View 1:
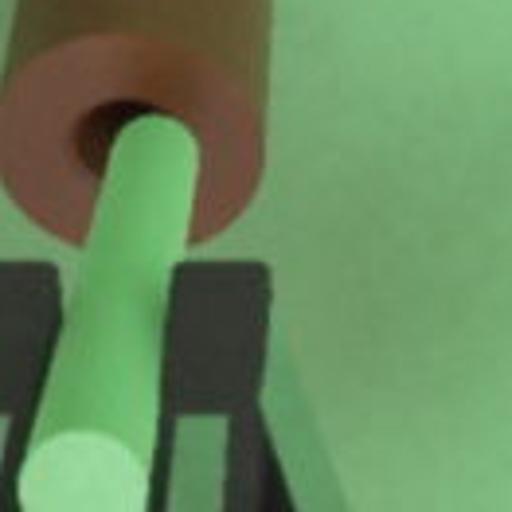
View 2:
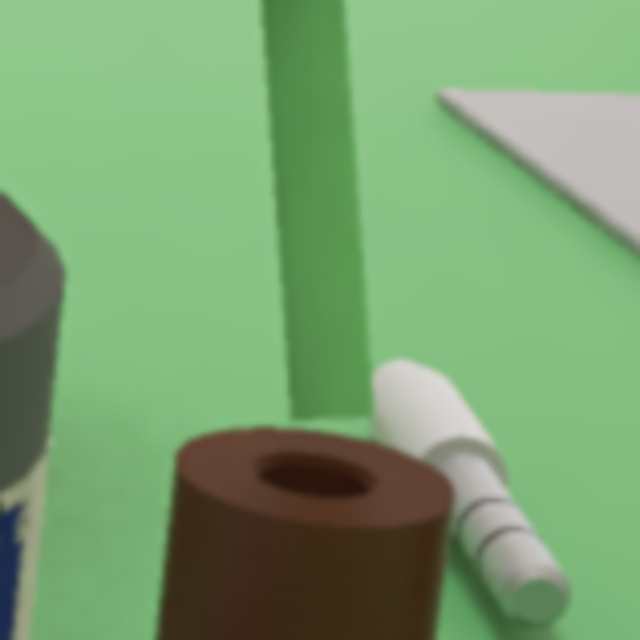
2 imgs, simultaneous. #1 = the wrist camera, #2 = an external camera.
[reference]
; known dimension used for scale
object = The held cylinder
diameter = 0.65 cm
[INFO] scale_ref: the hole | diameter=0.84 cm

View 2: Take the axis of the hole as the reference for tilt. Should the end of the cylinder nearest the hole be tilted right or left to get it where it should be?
left

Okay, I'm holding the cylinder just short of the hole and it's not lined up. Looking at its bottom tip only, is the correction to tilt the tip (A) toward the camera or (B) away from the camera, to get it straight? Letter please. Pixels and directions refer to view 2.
B

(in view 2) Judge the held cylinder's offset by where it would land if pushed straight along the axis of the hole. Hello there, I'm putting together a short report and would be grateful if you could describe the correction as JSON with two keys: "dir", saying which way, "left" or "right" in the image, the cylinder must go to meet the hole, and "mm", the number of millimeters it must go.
{"dir": "left", "mm": 0.9}

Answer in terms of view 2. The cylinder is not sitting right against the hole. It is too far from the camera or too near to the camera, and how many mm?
Too far from the camera, by 3.0 mm.

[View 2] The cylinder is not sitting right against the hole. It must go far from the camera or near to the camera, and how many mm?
Near to the camera, by 3.0 mm.

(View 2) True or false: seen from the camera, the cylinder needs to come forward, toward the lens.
True
